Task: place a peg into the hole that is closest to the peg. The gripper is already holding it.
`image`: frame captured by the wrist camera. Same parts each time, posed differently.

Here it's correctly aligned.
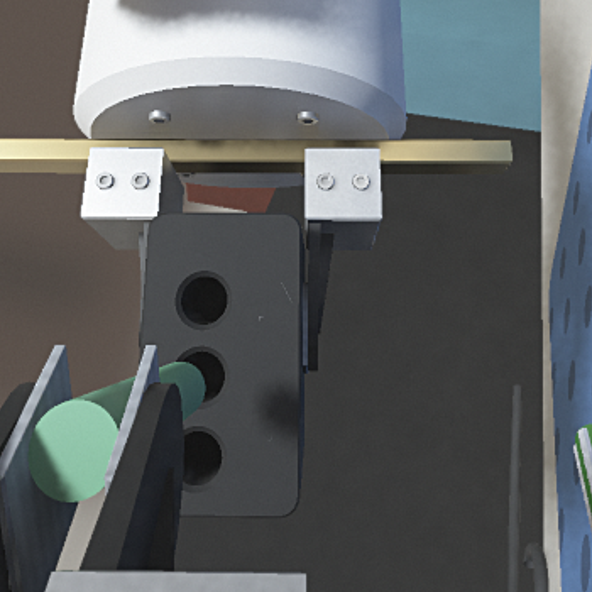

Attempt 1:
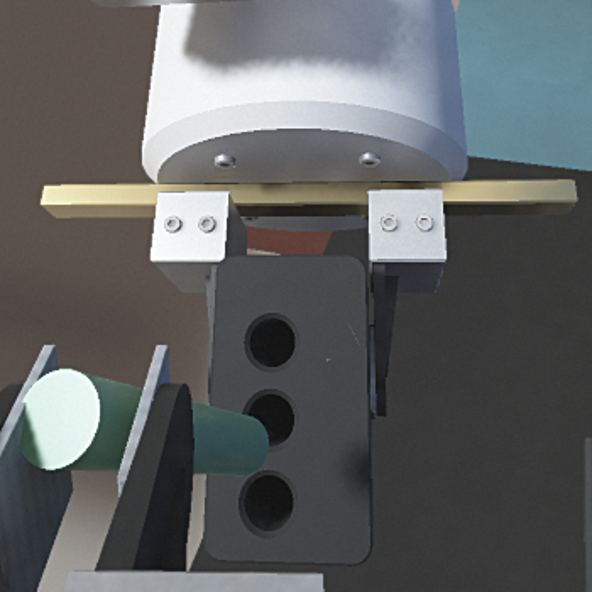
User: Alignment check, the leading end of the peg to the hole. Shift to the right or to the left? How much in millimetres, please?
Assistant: right, 1 mm

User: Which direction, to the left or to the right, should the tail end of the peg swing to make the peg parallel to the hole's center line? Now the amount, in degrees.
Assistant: right, 9°
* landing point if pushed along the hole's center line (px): [267, 429]

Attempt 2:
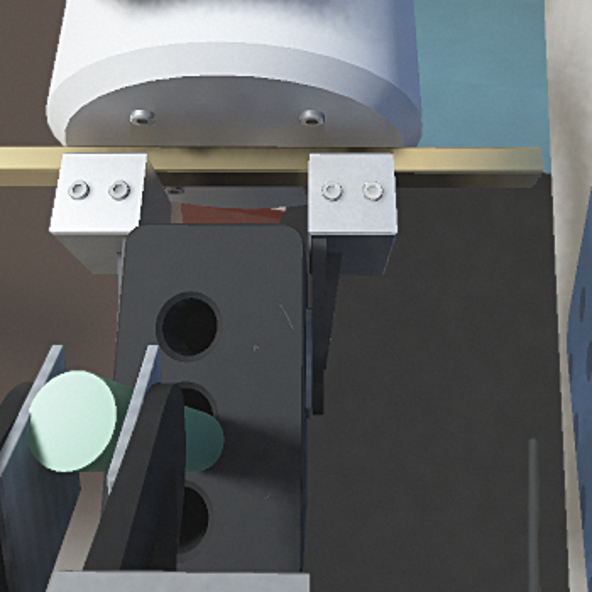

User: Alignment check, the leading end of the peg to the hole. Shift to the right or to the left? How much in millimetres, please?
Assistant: left, 3 mm

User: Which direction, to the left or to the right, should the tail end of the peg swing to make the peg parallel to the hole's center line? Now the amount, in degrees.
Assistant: right, 4°
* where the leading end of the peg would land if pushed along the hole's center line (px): [198, 441]
